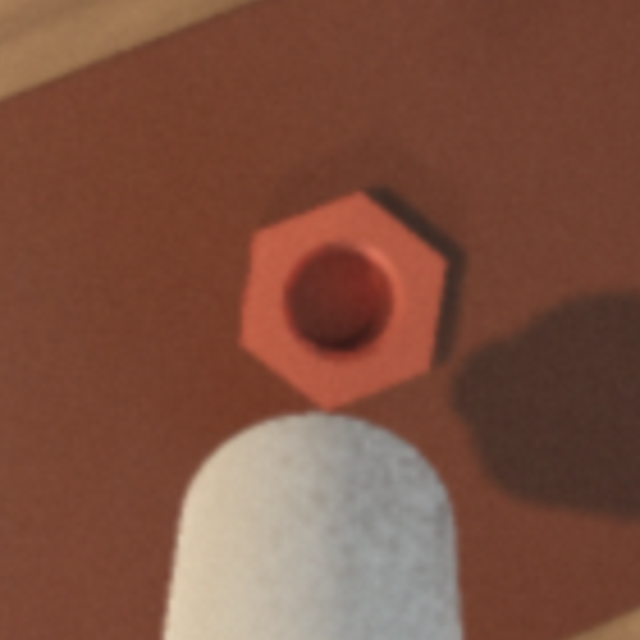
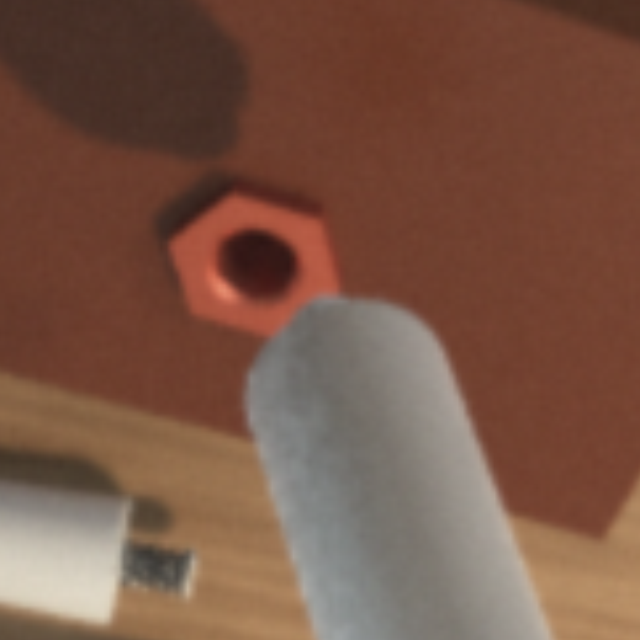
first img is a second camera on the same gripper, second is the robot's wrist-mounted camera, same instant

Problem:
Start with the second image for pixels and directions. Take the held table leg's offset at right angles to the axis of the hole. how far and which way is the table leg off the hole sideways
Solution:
10.2 mm right

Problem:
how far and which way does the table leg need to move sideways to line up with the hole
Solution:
10.2 mm left

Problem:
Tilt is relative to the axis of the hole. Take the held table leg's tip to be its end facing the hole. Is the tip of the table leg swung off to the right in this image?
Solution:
No.

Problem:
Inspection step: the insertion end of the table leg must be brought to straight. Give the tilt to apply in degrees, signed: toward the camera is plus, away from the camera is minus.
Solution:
11°

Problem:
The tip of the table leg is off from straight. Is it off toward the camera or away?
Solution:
away

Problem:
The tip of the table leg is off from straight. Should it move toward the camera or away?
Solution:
toward

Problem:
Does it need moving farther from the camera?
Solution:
Yes.

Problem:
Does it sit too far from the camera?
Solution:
No.

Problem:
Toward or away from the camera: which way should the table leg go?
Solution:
Away from the camera
